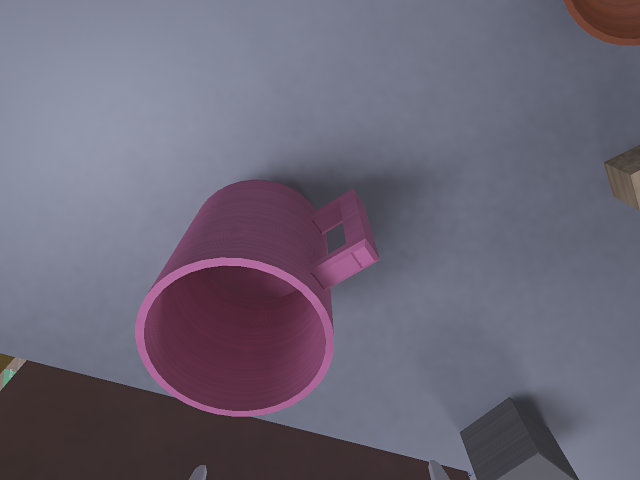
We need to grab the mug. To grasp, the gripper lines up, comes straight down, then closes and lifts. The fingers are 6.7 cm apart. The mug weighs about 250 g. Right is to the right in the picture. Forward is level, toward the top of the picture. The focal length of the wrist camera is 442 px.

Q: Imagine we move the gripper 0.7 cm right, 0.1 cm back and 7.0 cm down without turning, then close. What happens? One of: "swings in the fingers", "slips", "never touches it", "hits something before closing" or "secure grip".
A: secure grip

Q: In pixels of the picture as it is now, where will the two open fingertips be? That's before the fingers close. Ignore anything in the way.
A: [256, 328] and [407, 326]

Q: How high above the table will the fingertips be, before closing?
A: 8.7 cm

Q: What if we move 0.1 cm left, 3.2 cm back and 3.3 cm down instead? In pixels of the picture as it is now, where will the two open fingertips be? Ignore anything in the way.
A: [229, 449] and [397, 446]

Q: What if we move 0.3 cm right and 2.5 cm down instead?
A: [231, 405] and [421, 401]
